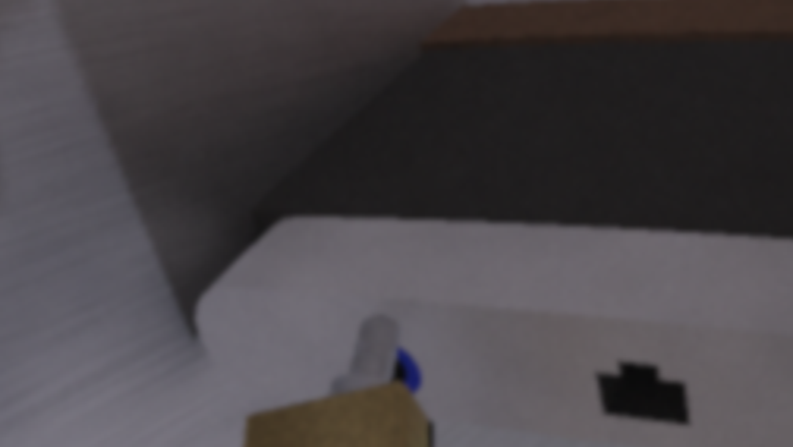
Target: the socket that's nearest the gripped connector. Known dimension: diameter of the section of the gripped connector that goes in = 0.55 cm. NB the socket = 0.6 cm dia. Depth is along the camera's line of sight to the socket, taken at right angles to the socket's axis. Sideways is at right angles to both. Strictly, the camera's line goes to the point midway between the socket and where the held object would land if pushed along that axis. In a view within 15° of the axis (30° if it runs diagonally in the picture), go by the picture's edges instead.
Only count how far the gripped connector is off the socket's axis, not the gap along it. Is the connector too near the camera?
Yes
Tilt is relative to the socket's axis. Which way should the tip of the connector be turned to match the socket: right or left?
Right
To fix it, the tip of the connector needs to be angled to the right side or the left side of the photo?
It needs to be angled to the right side.
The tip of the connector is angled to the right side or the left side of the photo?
It is angled to the left side.
